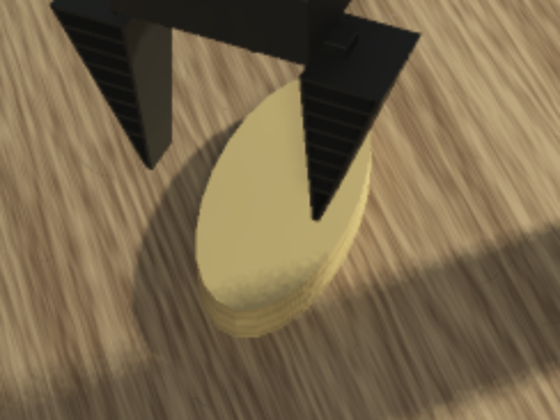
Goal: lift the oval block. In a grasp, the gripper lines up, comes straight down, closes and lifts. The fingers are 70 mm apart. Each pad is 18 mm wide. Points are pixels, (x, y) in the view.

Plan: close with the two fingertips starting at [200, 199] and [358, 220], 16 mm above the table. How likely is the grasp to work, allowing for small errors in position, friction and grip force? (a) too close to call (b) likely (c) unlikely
a
